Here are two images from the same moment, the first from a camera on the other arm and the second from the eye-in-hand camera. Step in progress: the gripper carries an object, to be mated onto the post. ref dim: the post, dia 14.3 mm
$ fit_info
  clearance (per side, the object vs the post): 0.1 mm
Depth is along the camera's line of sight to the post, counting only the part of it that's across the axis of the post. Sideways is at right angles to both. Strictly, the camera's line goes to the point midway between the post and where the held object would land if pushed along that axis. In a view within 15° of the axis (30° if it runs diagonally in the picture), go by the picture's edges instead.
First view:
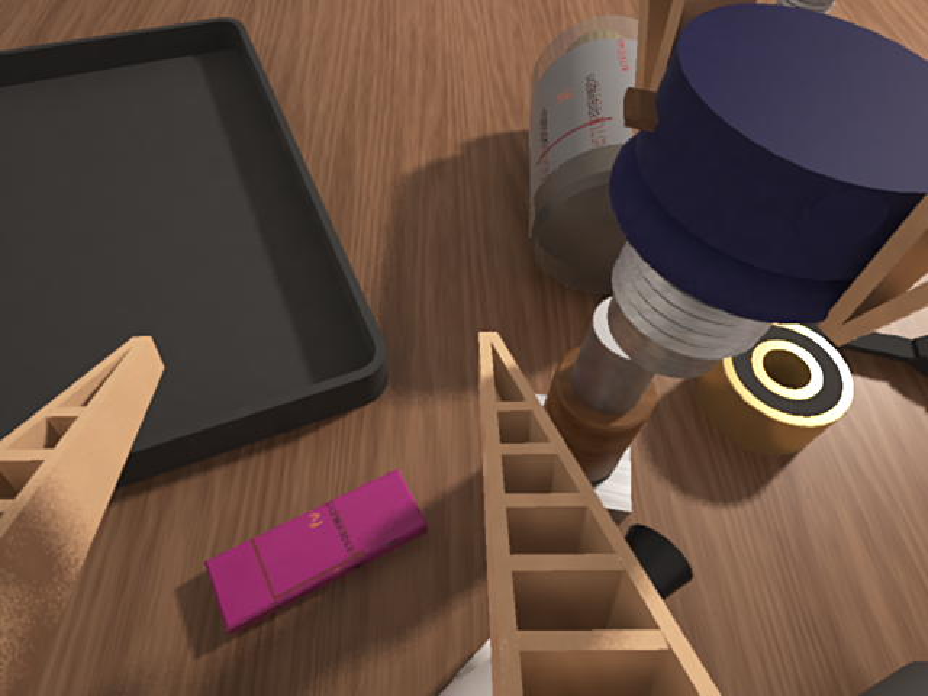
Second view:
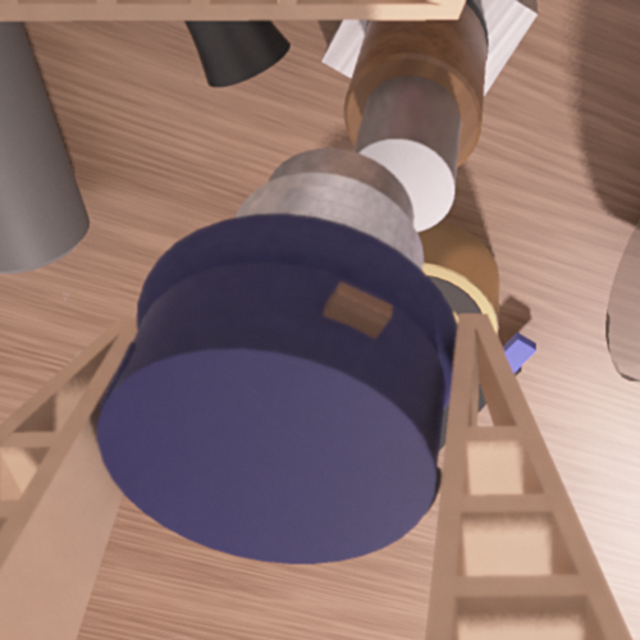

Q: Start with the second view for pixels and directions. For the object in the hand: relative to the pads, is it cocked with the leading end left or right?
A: right

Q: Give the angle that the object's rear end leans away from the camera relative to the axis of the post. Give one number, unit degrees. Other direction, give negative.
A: 4

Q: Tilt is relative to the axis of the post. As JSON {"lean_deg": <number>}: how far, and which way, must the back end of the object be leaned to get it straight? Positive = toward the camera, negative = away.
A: {"lean_deg": 4}
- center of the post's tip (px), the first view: (634, 326)
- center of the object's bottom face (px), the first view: (664, 328)
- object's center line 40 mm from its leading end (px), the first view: (824, 95)
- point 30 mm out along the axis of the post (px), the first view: (702, 190)
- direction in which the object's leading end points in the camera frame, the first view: [-0.12, 0.56, 0.82]
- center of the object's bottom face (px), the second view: (339, 211)
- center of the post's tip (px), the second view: (400, 187)
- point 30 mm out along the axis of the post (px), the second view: (374, 330)
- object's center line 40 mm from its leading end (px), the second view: (272, 459)
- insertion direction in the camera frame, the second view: [0.00, -0.64, 0.77]
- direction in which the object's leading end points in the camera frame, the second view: [0.03, -0.69, 0.72]
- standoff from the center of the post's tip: 8.5 mm
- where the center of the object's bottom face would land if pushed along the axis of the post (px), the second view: (349, 176)
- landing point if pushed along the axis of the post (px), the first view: (647, 358)

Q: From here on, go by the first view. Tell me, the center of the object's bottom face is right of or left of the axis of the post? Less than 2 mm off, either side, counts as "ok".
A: right

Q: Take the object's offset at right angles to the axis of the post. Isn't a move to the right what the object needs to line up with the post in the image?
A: No

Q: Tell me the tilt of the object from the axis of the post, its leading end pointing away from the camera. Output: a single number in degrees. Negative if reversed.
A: -2

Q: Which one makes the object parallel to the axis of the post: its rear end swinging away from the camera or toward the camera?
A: toward
